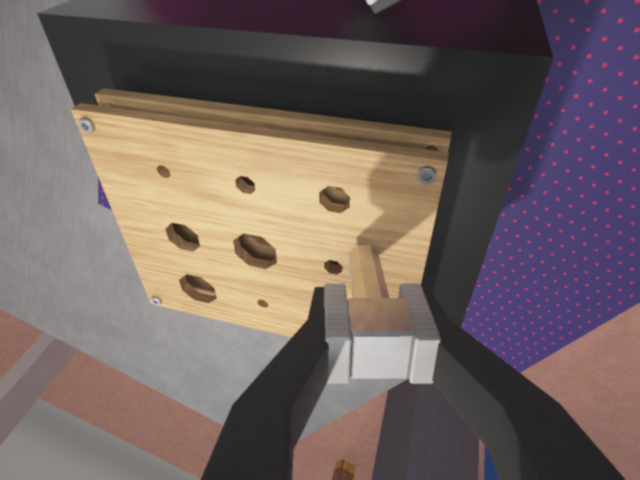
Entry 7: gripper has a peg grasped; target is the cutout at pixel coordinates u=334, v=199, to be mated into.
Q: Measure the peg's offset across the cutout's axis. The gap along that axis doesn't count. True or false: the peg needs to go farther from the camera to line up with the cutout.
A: False
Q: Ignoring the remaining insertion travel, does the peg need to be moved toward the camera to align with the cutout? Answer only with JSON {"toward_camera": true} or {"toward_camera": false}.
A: {"toward_camera": true}
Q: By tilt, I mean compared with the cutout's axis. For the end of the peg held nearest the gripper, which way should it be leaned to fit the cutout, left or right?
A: left
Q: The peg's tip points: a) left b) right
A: a
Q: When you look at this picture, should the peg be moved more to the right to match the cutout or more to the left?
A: left
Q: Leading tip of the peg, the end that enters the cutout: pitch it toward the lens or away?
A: Toward the lens
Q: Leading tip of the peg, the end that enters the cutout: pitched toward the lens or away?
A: Away
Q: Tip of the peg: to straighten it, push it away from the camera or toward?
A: Toward
